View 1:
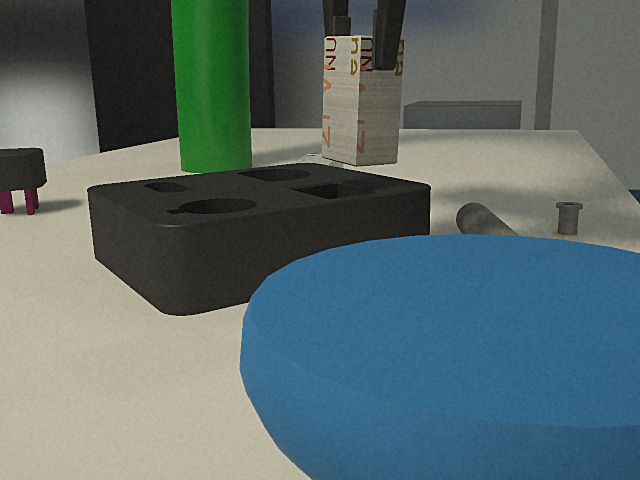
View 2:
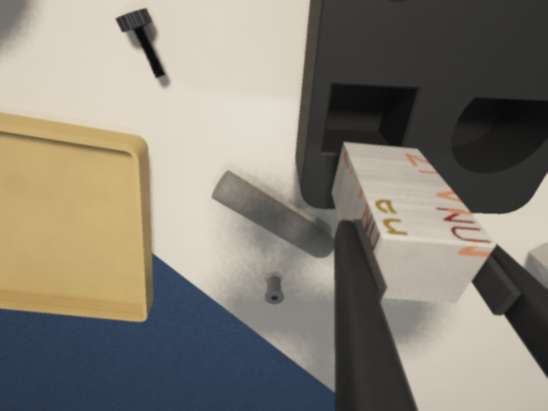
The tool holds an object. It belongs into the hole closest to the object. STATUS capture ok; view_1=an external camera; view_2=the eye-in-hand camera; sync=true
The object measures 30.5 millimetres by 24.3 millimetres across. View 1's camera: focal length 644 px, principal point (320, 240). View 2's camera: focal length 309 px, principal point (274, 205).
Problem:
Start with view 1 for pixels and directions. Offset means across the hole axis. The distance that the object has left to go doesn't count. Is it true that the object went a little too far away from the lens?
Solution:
Yes
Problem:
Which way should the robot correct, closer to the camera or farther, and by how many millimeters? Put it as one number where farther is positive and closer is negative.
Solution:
-11.5 mm
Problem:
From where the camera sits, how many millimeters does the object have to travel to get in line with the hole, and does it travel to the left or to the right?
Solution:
12.5 mm, to the left
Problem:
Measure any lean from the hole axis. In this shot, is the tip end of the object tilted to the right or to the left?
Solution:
It's tilted to the left.
